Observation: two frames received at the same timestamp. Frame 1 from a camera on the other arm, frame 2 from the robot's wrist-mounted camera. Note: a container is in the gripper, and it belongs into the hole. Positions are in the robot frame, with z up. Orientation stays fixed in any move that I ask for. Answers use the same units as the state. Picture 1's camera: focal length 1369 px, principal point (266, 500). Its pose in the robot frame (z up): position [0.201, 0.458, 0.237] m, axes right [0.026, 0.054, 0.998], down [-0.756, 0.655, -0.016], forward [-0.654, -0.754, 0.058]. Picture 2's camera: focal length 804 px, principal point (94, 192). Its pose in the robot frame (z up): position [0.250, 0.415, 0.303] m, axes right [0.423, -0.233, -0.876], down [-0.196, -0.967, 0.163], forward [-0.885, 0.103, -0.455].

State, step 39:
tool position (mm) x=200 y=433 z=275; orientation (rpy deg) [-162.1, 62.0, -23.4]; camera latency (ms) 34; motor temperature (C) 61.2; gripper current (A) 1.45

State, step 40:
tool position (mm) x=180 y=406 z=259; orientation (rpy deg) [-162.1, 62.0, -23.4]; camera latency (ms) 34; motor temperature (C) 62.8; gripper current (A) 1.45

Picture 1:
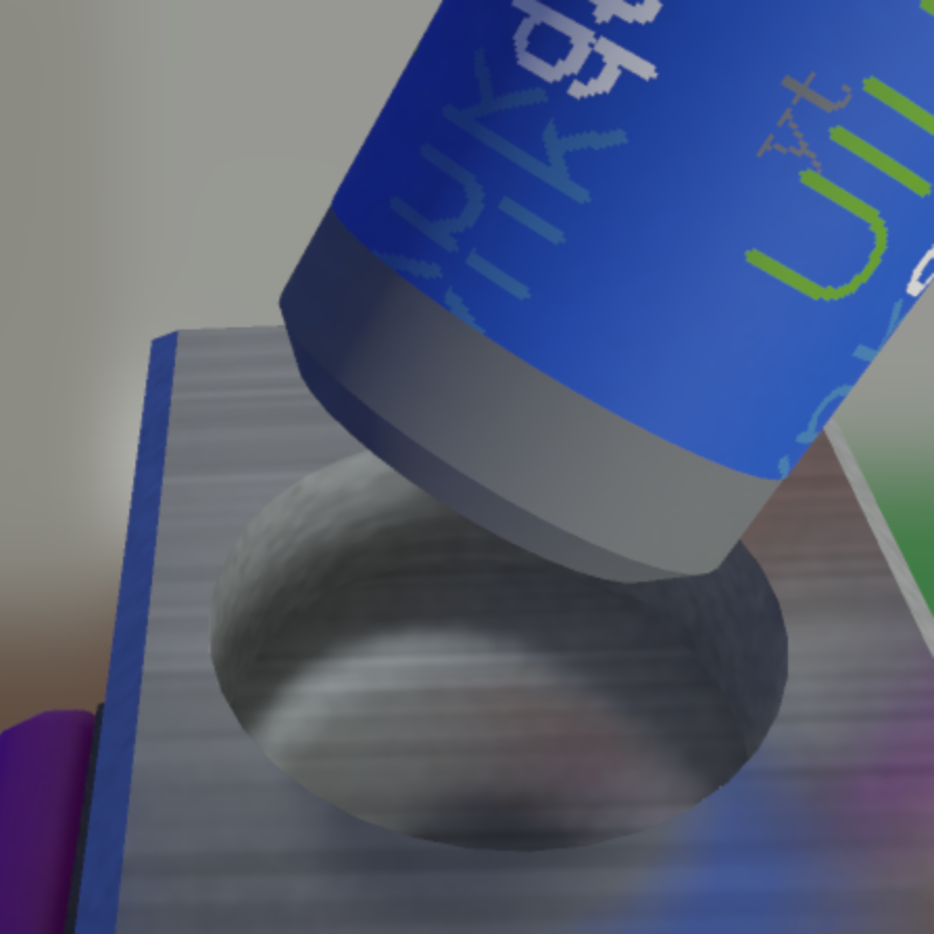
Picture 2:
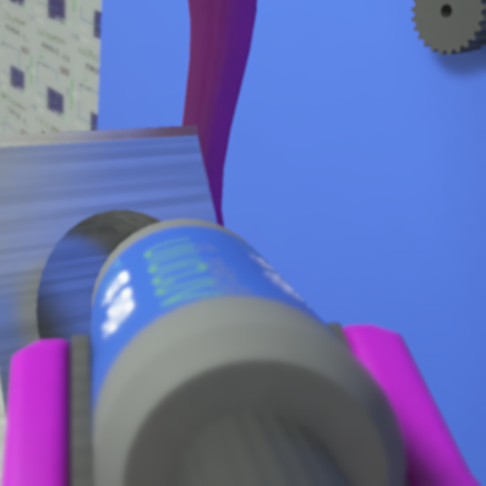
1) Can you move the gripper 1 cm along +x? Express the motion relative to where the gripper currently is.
x=10 y=0 z=0
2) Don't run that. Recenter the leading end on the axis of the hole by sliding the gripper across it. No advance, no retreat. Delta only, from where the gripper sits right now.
x=0 y=0 z=1
